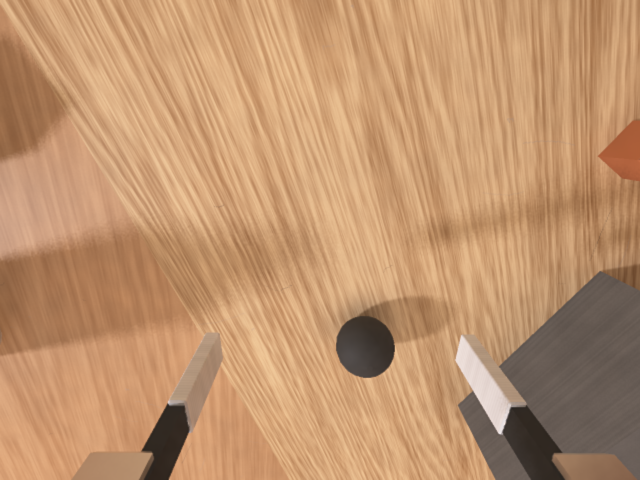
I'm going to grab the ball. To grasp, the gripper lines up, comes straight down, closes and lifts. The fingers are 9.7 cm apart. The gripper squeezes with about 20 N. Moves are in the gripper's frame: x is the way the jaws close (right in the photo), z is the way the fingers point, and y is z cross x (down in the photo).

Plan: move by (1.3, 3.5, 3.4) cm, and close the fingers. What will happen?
It slips out as the fingers close.
